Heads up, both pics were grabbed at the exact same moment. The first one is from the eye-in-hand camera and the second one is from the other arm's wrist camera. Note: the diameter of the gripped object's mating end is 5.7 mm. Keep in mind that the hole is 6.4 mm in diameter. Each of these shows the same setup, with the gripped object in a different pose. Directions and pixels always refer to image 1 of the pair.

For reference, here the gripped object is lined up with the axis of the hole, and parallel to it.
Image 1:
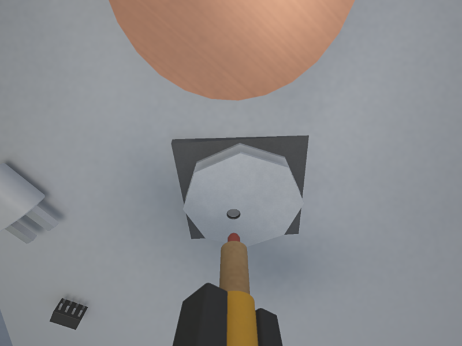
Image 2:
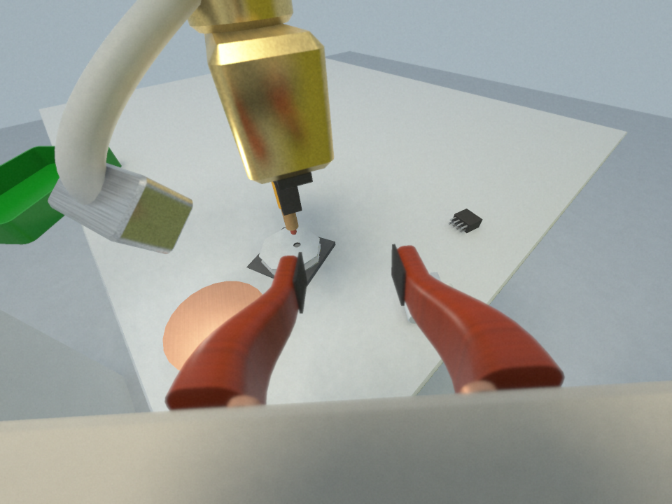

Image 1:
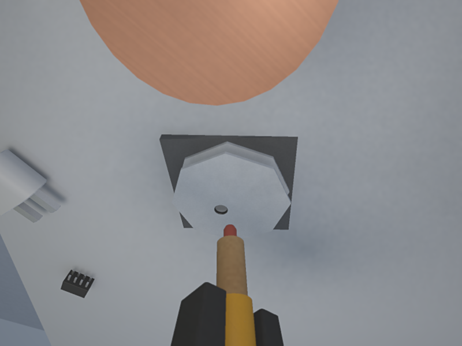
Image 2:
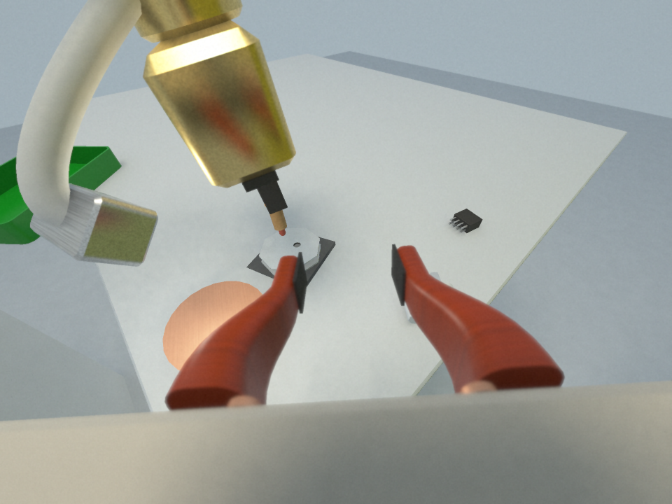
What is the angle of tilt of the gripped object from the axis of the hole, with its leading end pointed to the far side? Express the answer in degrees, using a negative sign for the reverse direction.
-4
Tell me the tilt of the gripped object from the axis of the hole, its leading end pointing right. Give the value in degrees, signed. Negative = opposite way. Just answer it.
-6
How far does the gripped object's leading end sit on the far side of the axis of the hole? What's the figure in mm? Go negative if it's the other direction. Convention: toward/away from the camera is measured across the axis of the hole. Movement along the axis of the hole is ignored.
-8
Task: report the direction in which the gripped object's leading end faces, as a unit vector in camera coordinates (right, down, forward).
[-0.03, -0.68, 0.73]

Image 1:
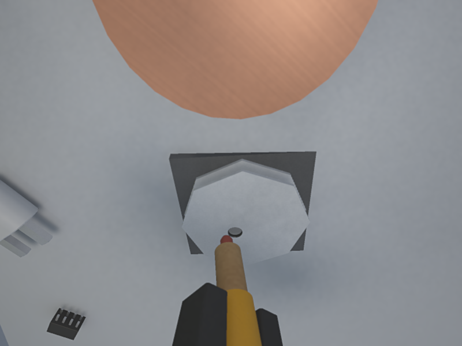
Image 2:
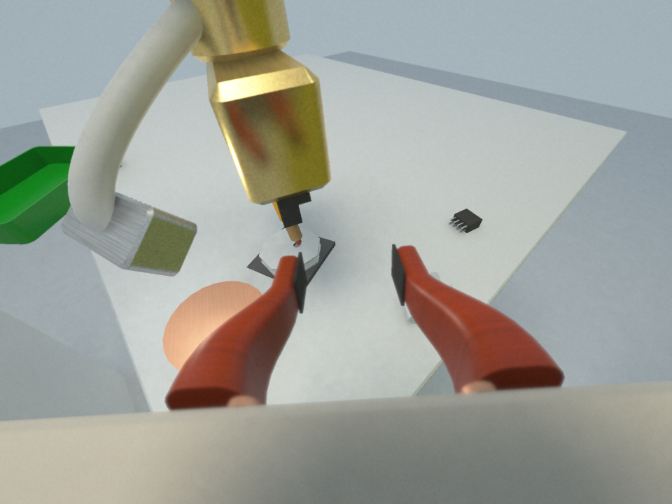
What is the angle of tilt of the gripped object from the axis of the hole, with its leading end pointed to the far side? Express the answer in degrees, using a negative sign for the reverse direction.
+4
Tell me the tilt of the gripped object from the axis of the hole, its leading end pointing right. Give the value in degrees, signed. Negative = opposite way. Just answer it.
-6
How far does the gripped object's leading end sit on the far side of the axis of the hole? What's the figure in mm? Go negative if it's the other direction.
-1
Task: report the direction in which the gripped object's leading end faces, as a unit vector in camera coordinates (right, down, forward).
[-0.10, -0.50, 0.86]

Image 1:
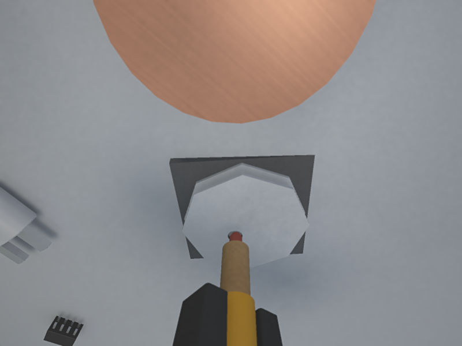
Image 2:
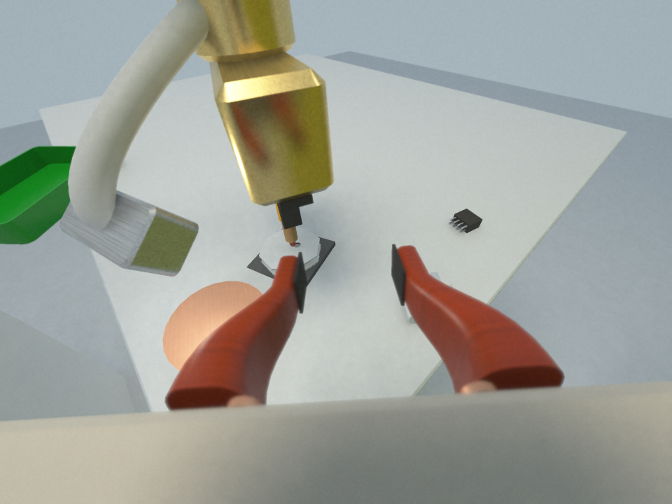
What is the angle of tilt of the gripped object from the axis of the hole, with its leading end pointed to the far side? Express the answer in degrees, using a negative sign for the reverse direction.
-2
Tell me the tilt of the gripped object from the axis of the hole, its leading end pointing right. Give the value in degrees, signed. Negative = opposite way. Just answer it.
+2
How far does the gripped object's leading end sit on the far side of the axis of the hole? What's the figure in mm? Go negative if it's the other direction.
-5
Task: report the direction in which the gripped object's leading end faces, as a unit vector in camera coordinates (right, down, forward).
[0.03, -0.57, 0.82]

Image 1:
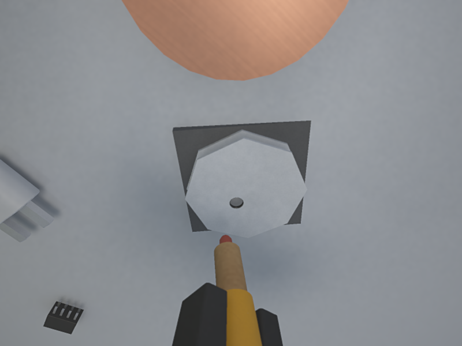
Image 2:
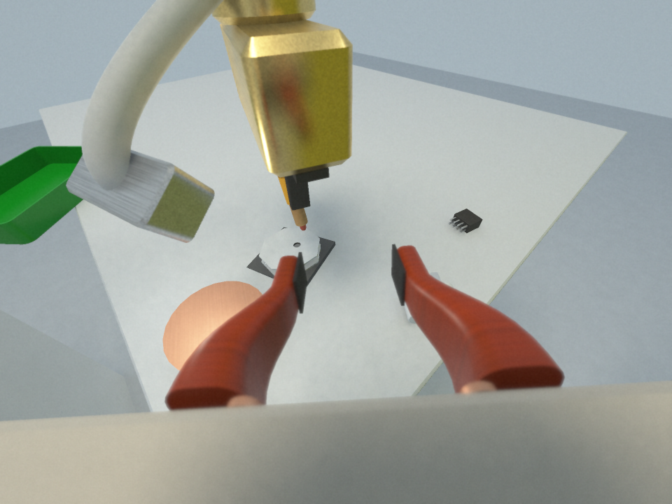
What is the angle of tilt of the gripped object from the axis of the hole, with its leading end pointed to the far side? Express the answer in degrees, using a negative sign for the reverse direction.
+2
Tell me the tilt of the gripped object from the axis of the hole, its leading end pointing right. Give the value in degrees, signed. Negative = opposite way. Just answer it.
-4
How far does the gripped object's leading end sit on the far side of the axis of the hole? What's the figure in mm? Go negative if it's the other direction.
+7
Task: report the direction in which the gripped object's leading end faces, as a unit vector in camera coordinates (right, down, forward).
[-0.11, -0.50, 0.86]

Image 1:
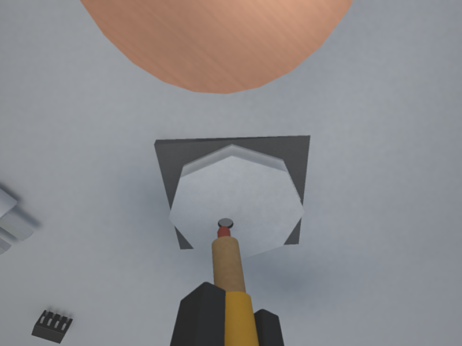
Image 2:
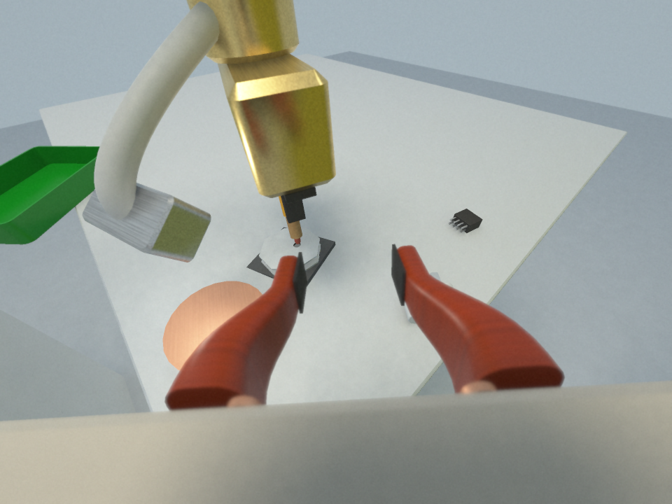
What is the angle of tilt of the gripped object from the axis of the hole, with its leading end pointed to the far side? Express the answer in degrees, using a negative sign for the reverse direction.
-7
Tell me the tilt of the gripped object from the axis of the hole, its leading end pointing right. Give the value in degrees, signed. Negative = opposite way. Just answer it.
-6
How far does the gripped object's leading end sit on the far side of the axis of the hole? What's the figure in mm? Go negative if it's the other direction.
+1
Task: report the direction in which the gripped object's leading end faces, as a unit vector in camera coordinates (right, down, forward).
[-0.11, -0.64, 0.76]
